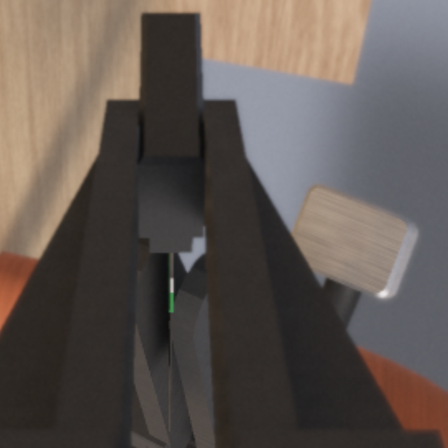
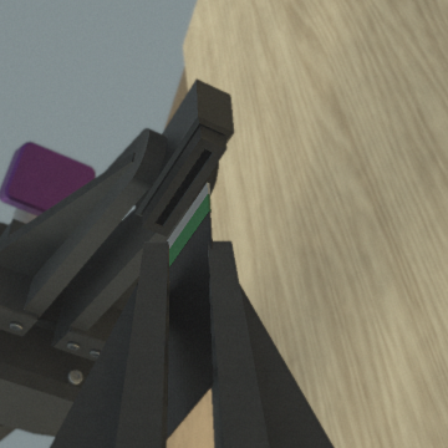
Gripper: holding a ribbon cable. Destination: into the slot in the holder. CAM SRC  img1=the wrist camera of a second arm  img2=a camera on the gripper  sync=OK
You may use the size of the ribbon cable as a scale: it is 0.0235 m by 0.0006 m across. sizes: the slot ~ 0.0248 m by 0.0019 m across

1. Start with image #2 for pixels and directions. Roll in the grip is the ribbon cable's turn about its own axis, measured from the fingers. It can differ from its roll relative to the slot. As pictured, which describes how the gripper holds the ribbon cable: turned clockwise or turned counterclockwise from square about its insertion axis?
It's held turned clockwise from square.
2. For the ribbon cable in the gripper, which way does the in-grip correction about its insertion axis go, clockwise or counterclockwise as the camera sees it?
counterclockwise
